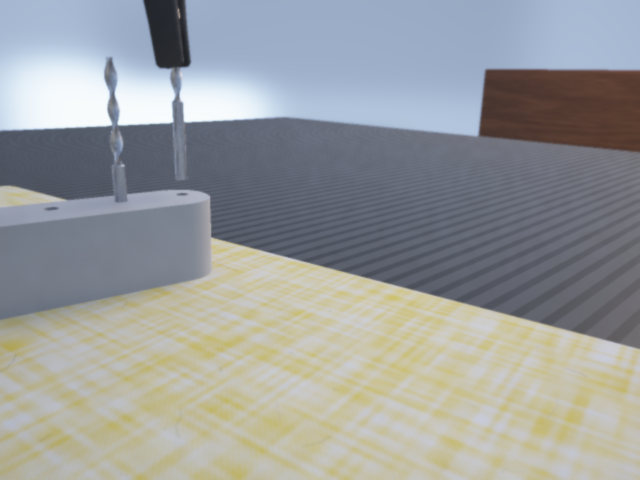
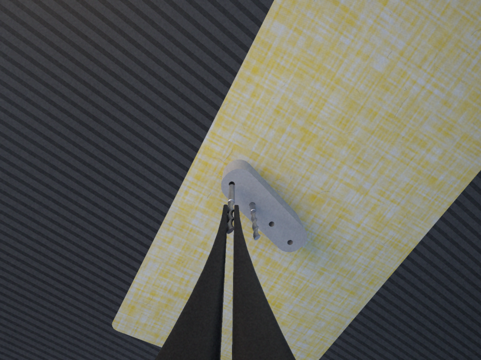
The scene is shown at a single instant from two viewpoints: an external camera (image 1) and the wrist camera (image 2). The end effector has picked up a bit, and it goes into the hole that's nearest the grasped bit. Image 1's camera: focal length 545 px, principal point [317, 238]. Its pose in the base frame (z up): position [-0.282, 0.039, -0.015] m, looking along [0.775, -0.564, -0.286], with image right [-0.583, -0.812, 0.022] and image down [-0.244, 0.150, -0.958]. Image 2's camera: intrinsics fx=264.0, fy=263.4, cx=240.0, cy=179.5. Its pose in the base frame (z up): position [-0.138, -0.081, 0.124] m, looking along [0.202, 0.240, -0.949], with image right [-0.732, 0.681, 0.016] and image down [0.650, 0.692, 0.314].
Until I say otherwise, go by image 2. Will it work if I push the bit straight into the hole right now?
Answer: Yes. It's lined up and straight, so push it straight in.
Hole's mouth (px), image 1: [182, 194]
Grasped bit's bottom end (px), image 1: [181, 180]
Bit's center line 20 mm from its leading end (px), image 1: [178, 124]
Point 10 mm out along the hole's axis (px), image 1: [180, 167]
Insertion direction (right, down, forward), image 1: [-0.02, 0.96, 0.29]
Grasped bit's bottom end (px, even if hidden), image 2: [231, 186]
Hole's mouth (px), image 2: [231, 184]
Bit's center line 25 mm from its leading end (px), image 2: [231, 200]
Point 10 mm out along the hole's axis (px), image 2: [231, 189]
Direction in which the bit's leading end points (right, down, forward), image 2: [-0.02, -0.31, 0.95]
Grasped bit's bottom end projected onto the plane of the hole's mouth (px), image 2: [231, 184]
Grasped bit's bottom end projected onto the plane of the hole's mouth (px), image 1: [182, 194]
